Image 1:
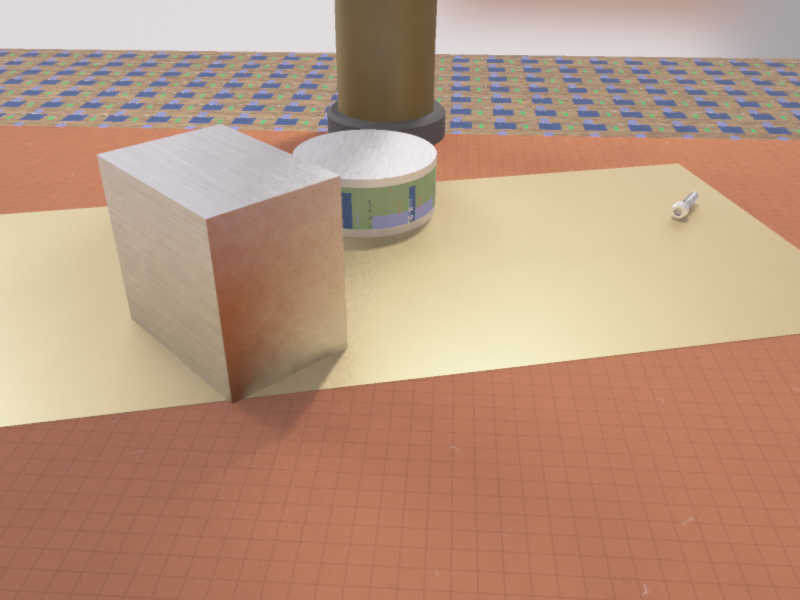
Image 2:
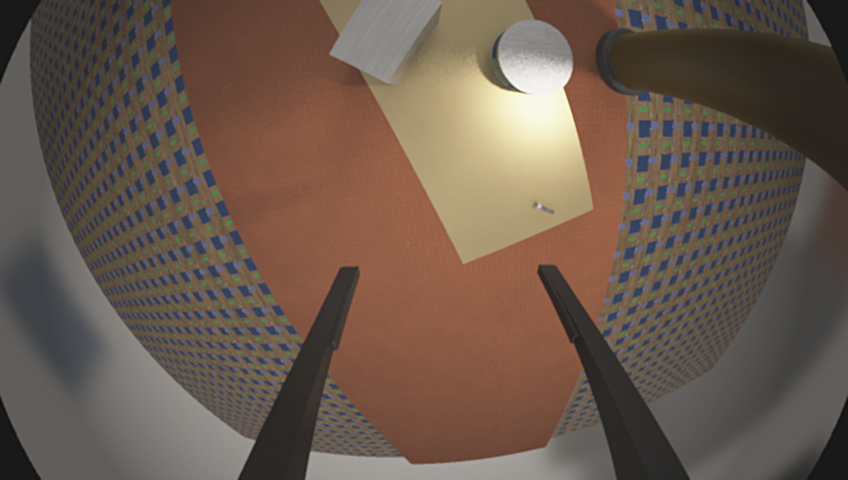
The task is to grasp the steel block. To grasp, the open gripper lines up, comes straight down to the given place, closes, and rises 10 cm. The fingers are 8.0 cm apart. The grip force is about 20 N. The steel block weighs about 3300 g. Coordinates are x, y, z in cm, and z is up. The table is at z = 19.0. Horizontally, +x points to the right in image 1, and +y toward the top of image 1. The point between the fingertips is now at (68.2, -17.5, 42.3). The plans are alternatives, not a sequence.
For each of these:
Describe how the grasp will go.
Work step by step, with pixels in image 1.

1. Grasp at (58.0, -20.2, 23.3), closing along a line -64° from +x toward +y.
Open fingertips: (281, 229) and (350, 312)
Their height above the table: 4.3 cm
Way in: a finger hits the steel block at (276, 148).
Answer: A finger hits the steel block on the way in.

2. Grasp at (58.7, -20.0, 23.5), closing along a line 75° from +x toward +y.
Open fingertips: (292, 310) and (357, 221)
Their height above the table: 4.5 cm
Way in: clear.
The fingers overlap it by 3.6 cm from their tips.
They meet a corner or a slope.
That's too steep for friction to hold.
Answer: It slips out of the fingers as they lift.
